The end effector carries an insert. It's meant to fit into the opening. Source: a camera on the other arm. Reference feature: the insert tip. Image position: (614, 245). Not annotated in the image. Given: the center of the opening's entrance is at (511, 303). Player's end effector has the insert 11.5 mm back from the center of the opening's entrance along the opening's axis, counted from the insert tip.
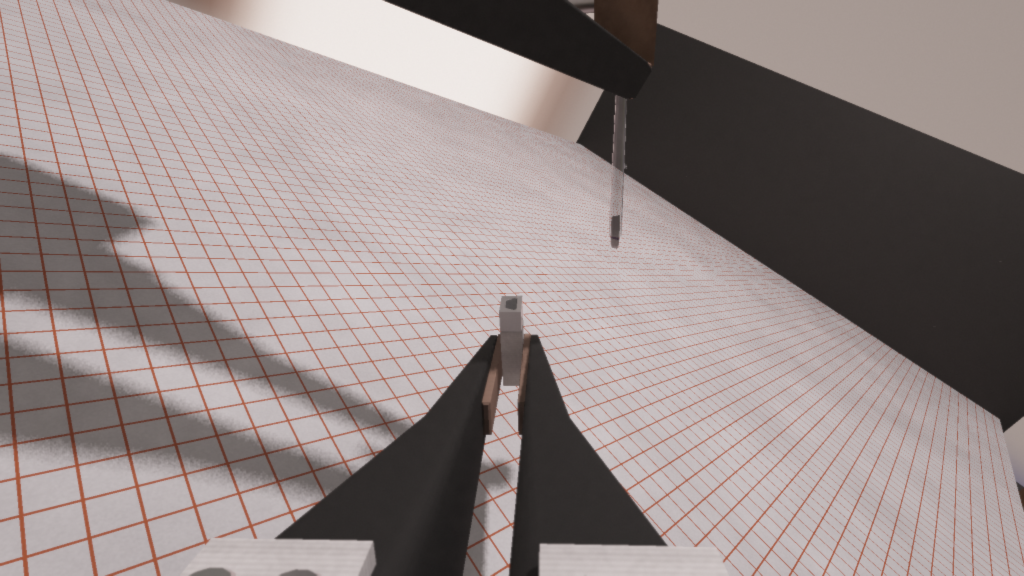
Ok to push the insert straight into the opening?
No. Tilt the insert's back end 5.9 degrees away from the camera, pivoting on its tip. Roll it 7.5 degrees counterclockwise, as seen from its back end. Shift the insert 29 mm left and 14 mm toward the camera. Then push it straight in.
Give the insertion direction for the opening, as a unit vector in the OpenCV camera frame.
[0.04, 0.91, 0.41]
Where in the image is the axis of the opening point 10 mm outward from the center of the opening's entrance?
(509, 269)
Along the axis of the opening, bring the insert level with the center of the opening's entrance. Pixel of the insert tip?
(612, 282)
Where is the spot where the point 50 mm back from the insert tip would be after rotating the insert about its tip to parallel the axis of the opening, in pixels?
(623, 50)
